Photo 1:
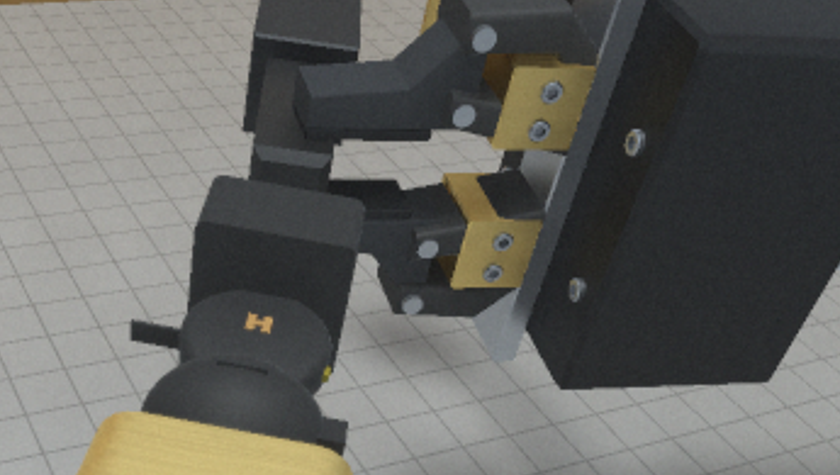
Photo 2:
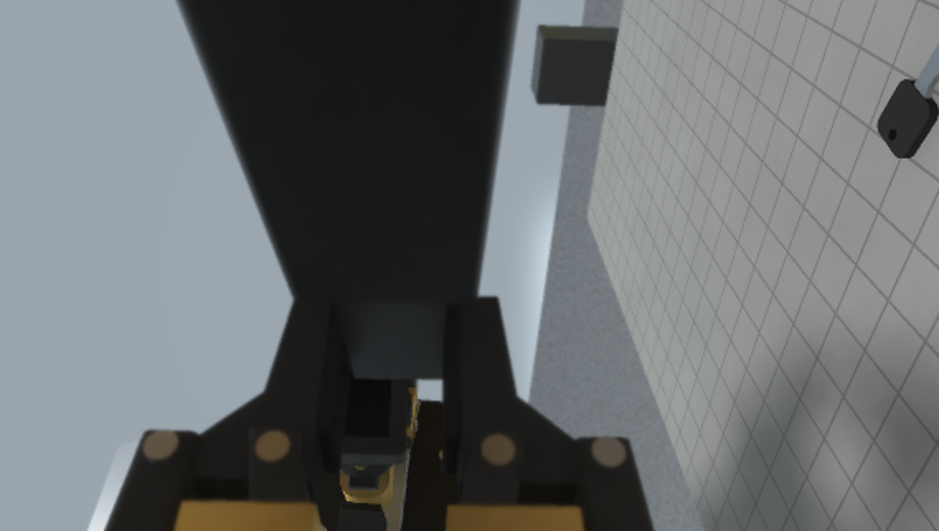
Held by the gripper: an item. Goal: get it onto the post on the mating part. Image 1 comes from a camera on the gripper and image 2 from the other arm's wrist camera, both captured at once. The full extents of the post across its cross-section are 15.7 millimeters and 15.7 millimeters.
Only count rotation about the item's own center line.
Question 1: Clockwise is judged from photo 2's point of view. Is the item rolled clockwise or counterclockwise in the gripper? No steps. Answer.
Counterclockwise

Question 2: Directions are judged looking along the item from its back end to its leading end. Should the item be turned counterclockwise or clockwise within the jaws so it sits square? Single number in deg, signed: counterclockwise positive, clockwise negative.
5

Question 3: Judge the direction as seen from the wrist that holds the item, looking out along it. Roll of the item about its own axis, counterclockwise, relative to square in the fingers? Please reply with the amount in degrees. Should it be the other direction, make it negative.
-5
